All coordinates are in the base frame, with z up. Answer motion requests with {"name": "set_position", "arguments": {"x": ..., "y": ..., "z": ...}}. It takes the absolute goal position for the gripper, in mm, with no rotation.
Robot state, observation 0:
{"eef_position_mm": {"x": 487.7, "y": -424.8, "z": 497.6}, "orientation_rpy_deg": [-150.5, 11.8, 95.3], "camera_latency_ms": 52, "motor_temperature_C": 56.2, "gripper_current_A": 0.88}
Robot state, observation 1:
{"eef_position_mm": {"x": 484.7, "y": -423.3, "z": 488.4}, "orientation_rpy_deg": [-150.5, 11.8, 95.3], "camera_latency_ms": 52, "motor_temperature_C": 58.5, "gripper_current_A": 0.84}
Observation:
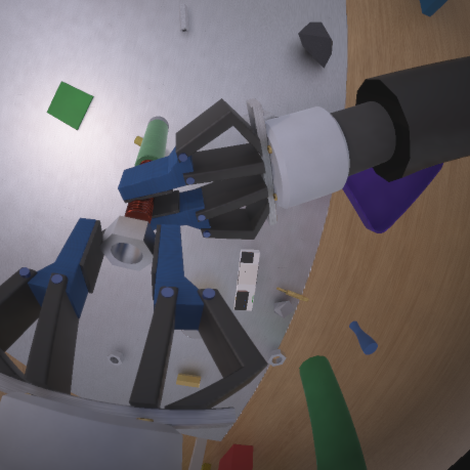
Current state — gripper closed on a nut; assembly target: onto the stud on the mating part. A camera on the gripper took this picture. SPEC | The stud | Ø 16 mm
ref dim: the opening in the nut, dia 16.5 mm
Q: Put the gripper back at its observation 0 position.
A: {"name": "set_position", "arguments": {"x": 487.7, "y": -424.8, "z": 497.6}}
